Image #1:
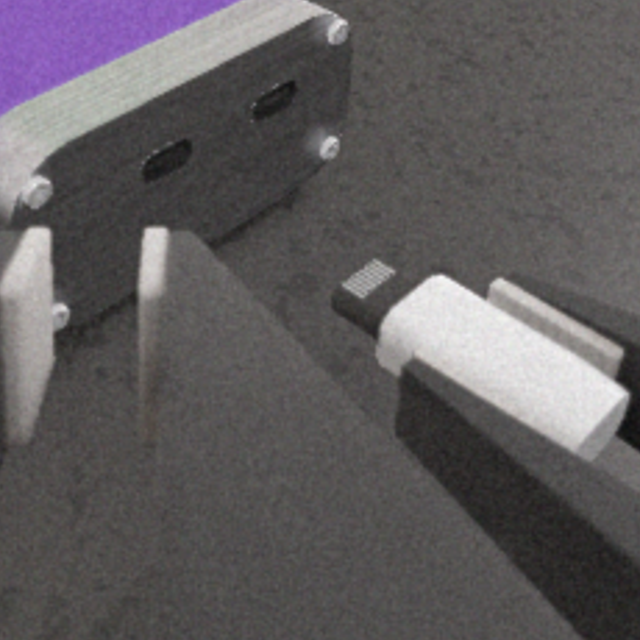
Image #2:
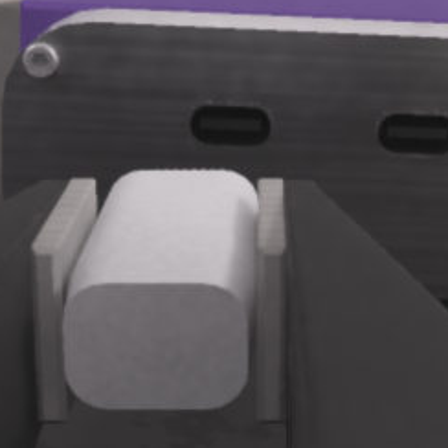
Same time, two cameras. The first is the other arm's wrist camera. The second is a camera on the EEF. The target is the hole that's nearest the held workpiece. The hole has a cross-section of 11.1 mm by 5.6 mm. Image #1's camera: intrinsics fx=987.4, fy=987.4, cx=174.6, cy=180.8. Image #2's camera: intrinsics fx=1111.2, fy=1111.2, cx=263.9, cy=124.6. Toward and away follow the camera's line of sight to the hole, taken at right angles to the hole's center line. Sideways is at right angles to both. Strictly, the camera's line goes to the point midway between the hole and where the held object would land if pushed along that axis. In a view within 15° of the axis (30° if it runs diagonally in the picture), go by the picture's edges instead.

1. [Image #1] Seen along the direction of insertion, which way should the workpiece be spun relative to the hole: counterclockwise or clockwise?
It should be spun clockwise.
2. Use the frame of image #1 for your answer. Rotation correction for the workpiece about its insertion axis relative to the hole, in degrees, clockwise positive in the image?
+3
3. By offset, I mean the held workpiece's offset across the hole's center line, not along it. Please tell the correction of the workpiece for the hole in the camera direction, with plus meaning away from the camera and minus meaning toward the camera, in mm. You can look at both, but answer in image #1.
+4.3 mm
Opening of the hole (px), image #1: (167, 161)
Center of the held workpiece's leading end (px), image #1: (354, 283)
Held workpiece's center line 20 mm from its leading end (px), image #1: (477, 362)
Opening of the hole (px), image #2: (230, 125)
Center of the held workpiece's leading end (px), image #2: (190, 192)
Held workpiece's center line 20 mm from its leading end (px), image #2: (174, 263)
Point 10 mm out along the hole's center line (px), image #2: (228, 143)
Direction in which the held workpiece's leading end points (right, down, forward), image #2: [0.00, -0.23, 0.97]
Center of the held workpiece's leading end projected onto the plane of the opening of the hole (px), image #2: (210, 102)
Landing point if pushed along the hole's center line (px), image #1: (153, 152)
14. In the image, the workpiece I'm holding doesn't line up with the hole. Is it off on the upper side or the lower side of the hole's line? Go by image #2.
upper
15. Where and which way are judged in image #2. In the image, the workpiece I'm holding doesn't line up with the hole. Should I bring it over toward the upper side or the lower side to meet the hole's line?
lower
